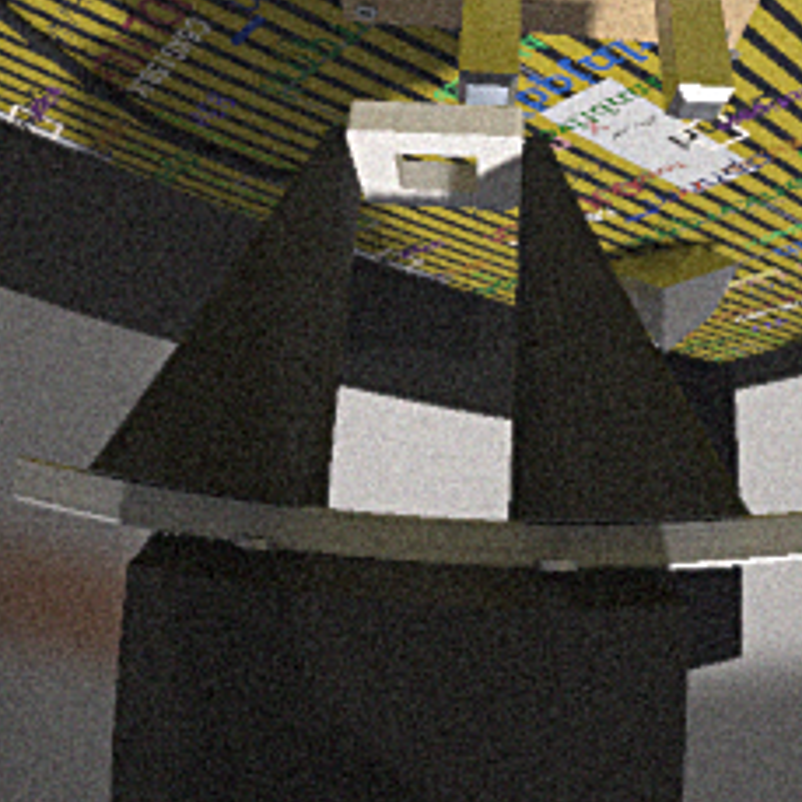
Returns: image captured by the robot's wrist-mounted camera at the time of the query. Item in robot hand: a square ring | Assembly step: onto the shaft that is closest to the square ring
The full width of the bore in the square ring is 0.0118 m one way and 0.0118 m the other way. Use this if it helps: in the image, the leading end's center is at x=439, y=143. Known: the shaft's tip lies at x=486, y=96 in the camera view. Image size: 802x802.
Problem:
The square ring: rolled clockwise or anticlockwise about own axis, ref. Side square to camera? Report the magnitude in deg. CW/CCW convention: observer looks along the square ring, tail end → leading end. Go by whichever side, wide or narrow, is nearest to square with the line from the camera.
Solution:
Anticlockwise, 5°
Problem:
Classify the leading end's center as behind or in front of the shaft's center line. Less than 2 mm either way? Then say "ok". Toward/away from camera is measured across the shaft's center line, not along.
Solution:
In front
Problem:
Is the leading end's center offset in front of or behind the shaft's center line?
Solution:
In front
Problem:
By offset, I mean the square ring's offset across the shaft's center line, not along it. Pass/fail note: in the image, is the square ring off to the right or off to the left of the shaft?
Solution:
Off to the left
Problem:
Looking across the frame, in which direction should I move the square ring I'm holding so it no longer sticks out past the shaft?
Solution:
To the right.
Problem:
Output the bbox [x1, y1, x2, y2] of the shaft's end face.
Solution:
[466, 84, 508, 108]
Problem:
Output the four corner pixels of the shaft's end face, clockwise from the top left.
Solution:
x=467, y=84, x=508, y=87, x=505, y=108, x=466, y=105
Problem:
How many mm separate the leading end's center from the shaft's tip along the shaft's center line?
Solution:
11 mm
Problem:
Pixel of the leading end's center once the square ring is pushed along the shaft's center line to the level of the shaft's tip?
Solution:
x=444, y=81
